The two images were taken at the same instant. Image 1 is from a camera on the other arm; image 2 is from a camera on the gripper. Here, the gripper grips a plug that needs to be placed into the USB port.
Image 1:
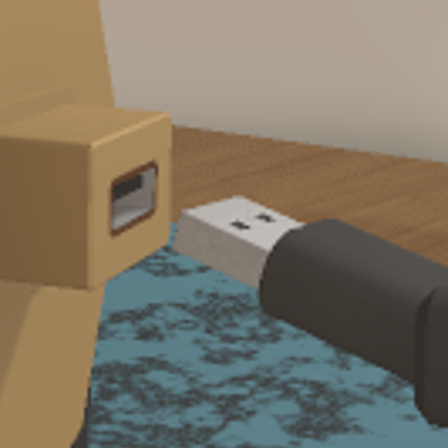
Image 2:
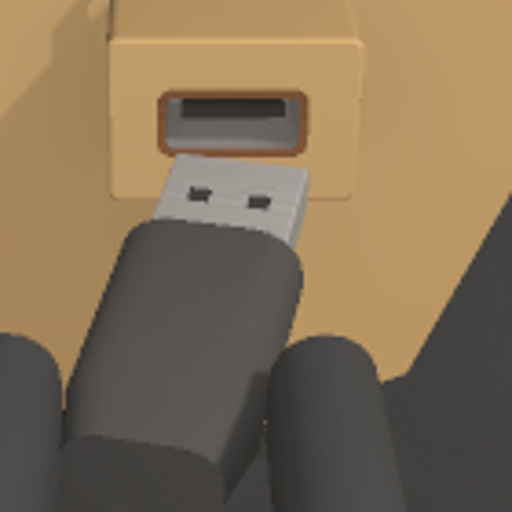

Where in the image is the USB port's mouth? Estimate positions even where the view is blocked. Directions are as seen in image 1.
(133, 197)

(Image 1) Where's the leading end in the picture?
(205, 221)

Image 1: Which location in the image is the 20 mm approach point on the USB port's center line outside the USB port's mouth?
(308, 215)

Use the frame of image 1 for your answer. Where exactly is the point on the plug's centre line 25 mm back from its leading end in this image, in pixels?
(402, 311)

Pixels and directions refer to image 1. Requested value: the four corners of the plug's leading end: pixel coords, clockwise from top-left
(179, 210), (239, 195), (229, 231), (169, 249)

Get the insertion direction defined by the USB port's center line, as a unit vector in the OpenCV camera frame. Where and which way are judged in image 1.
[-0.94, -0.08, 0.35]

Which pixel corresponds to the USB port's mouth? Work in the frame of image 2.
(233, 123)

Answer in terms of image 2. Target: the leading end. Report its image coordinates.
(242, 179)

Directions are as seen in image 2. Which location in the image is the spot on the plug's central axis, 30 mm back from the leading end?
(164, 411)

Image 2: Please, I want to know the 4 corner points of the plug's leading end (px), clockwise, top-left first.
(176, 151), (309, 167), (307, 208), (177, 191)

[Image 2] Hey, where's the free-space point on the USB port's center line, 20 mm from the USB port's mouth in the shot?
(241, 215)

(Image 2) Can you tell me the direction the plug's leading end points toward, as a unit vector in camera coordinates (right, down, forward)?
[0.25, -0.71, 0.65]

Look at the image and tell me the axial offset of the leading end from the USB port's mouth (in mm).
8 mm

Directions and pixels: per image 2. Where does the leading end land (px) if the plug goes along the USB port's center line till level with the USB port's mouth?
(238, 143)

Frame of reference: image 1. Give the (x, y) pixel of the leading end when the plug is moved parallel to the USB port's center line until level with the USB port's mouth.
(135, 214)

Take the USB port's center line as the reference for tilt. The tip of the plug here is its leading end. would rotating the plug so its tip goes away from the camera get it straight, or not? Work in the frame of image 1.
no

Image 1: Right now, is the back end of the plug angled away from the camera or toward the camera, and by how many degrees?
Toward the camera, 10 degrees

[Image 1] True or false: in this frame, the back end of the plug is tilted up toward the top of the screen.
False

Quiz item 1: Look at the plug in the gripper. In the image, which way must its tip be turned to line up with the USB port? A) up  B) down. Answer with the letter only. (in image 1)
B

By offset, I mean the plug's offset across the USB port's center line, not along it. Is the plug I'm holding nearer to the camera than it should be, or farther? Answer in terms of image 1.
It's farther than it should be.

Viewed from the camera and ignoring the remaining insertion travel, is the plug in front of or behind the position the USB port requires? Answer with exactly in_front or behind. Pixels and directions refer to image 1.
behind

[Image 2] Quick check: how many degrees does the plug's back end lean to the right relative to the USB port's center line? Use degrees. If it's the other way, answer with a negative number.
-15

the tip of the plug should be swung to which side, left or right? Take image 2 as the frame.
left
